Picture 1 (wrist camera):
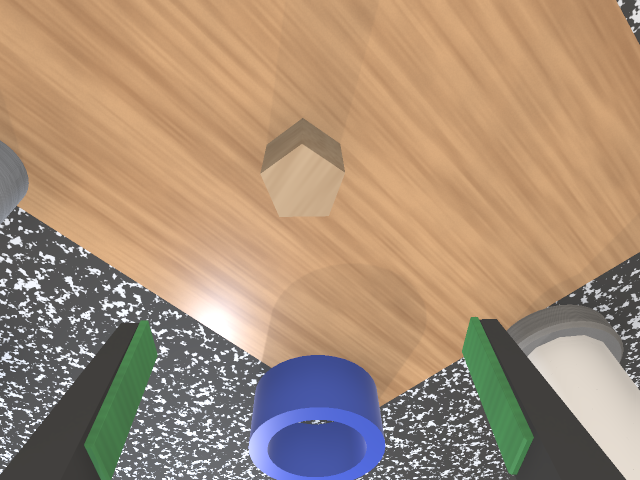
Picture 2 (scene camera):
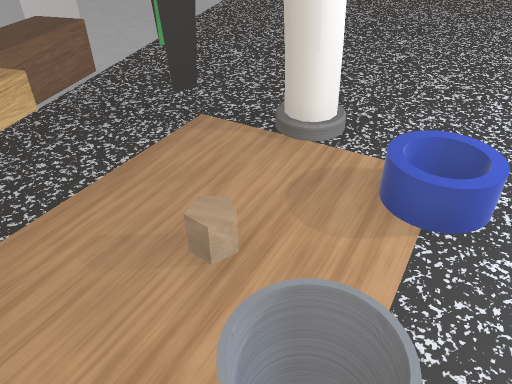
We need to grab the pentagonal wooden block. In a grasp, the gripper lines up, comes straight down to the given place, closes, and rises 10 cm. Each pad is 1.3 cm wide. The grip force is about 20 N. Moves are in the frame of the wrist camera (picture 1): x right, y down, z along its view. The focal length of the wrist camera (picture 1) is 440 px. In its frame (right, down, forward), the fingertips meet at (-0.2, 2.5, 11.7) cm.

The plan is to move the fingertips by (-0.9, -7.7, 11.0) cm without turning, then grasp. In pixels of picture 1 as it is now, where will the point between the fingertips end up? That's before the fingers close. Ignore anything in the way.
(297, 140)

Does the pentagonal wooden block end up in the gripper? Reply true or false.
false

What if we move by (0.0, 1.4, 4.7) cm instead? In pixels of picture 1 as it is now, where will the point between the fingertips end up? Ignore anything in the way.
(313, 344)

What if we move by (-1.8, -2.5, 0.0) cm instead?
(242, 239)

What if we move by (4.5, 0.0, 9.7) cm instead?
(407, 292)

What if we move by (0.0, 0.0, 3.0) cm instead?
(312, 316)
